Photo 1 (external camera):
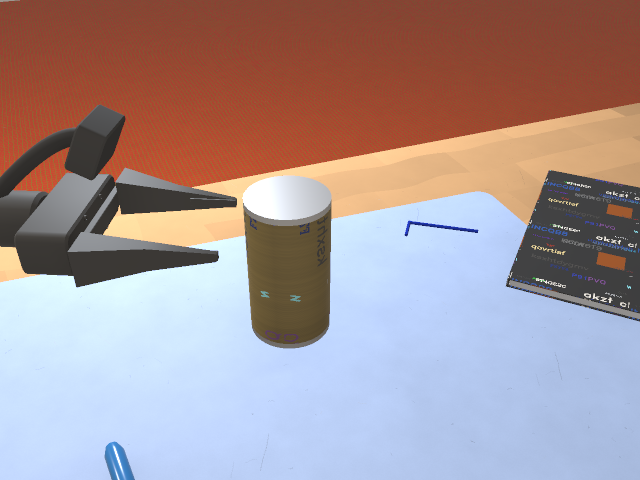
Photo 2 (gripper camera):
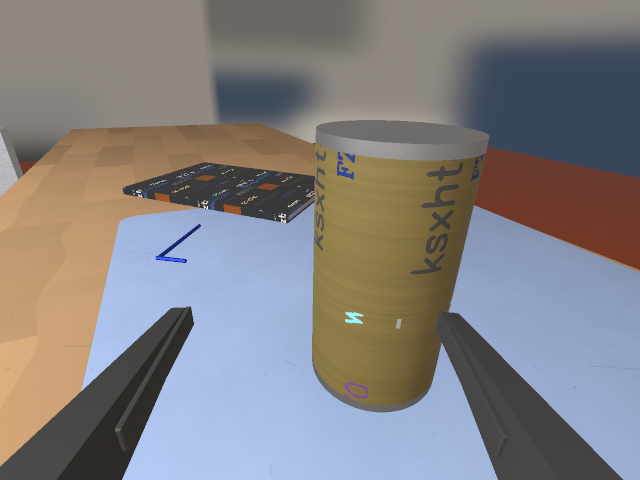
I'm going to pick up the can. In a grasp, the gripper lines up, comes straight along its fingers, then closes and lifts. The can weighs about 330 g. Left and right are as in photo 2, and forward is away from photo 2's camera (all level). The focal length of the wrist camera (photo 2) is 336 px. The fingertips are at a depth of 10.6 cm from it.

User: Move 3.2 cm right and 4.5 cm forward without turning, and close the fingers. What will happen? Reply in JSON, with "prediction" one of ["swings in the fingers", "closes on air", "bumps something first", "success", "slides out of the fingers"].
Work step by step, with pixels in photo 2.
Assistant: Open fingertips: [302, 250] and [478, 254]
Their height above the table: 7.2 cm
Way in: clear.
The fingers overlap it by 2.4 cm from their tips.
Width at the pads: 6.2 cm
Once gripped, the pads press on it about 15° from head-on.
Weight: about 330 g
Center of mass: [382, 263]
The pads can hold that.
Answer: {"prediction": "success"}
